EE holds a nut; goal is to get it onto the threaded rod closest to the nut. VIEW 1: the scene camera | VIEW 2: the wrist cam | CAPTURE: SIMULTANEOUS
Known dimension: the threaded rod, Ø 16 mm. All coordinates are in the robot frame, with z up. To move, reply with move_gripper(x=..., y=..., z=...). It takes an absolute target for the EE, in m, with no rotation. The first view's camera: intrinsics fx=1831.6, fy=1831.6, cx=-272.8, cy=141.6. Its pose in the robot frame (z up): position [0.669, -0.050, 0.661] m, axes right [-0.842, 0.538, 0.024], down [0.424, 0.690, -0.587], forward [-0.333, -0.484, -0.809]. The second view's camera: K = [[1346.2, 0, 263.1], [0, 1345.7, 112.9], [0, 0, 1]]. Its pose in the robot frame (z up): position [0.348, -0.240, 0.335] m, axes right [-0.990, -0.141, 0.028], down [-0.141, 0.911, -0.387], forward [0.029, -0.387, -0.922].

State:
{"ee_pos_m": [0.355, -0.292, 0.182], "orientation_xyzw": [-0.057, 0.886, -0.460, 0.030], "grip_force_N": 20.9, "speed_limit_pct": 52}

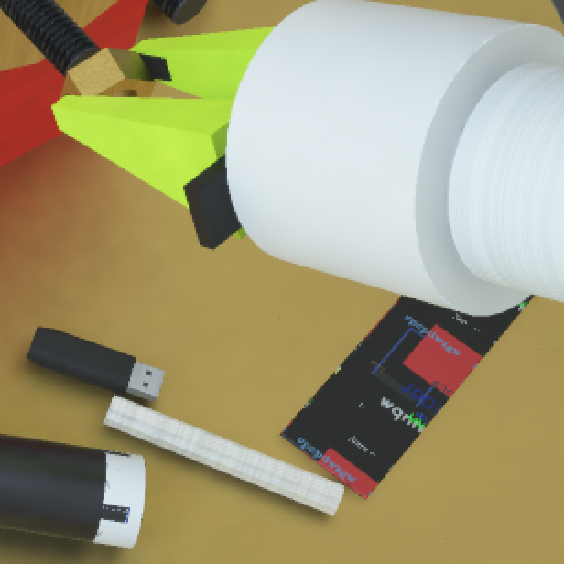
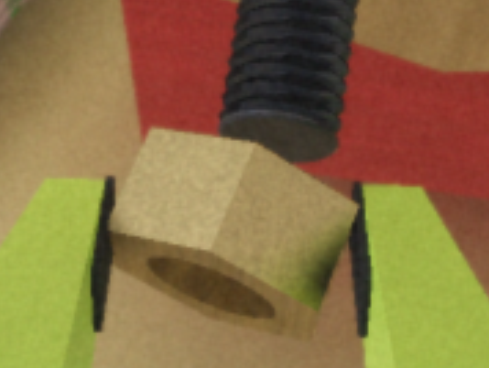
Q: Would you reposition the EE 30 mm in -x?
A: move_gripper(x=0.325, y=-0.292, z=0.182)
